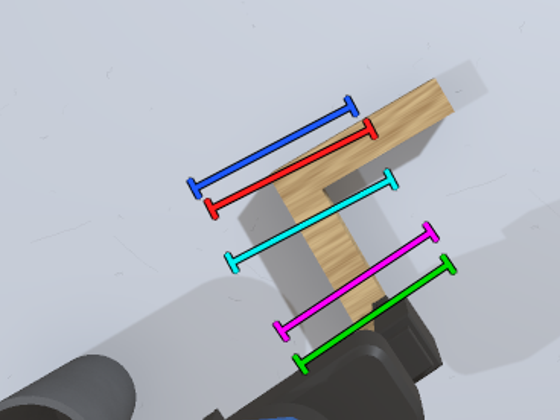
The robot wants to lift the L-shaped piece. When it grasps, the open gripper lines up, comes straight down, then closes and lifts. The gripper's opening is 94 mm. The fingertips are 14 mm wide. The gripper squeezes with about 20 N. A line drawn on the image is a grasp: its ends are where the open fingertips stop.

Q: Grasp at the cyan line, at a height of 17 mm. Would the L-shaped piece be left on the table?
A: No.
